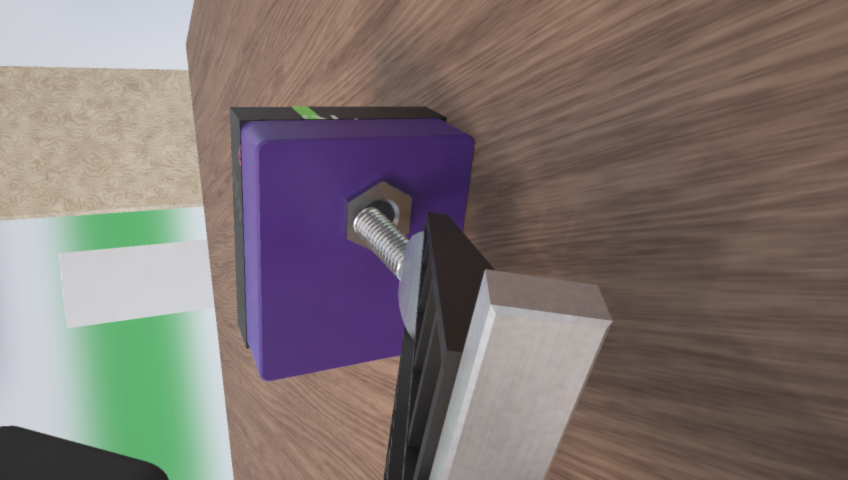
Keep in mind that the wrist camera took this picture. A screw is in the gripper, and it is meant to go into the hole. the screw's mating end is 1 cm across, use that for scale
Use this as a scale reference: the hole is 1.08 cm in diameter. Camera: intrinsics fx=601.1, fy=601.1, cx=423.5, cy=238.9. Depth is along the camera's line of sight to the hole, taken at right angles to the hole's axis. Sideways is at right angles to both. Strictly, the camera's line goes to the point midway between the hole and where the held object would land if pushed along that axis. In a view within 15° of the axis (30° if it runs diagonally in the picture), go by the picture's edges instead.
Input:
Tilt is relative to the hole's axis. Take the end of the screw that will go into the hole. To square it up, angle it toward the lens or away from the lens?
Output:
Away from the lens
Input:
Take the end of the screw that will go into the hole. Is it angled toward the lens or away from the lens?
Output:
Toward the lens
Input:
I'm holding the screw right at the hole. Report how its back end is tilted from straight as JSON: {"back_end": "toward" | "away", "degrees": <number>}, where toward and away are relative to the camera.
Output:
{"back_end": "away", "degrees": 12}
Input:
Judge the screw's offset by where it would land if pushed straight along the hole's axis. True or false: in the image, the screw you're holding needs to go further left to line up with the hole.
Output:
False
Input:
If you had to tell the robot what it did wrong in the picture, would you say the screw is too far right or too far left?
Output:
I'd say it's too far left.
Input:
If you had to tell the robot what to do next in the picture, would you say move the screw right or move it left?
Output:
I'd say move it right.
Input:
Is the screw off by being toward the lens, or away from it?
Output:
Toward the lens, 2.9 mm.
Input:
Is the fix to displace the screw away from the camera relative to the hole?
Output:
Yes
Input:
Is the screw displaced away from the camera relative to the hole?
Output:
No
